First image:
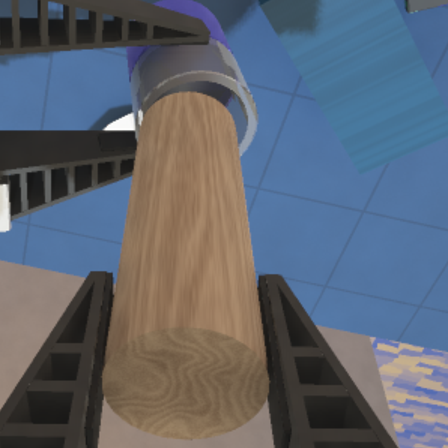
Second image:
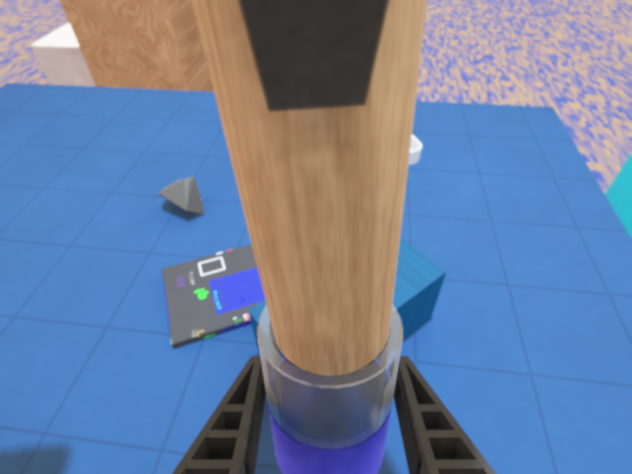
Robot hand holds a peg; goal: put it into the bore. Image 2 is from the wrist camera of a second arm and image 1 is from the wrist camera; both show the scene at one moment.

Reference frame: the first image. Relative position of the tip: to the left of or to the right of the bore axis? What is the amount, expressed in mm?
Left, 3 mm

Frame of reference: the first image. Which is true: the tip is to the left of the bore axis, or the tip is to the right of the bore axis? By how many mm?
Left, 3 mm

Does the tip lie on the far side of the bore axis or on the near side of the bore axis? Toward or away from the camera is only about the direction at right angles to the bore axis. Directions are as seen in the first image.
Near side

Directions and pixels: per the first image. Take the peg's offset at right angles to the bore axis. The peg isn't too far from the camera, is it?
No, it isn't.

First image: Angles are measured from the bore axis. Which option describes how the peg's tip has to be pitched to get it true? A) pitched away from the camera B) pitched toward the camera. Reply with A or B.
B

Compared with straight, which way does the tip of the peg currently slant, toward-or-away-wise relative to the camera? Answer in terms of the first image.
Away from the camera

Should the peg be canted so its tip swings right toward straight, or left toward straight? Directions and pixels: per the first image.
Left

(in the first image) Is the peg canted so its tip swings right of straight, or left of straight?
Right
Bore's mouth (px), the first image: (196, 126)
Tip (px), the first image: (187, 135)
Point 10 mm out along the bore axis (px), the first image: (202, 148)
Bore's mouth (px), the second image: (329, 322)
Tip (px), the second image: (331, 321)
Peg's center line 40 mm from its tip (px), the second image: (320, 163)
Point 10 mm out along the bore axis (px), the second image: (329, 290)
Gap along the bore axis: 4 mm
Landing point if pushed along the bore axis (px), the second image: (331, 332)
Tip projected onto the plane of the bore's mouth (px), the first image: (185, 127)

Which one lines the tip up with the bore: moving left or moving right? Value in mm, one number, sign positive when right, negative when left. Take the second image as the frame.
0

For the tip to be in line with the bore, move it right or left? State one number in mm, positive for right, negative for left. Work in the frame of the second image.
0

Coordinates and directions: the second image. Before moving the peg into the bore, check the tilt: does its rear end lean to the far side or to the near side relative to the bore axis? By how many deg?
Near side, 8°

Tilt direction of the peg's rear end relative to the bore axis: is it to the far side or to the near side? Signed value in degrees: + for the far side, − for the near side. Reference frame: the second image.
-8
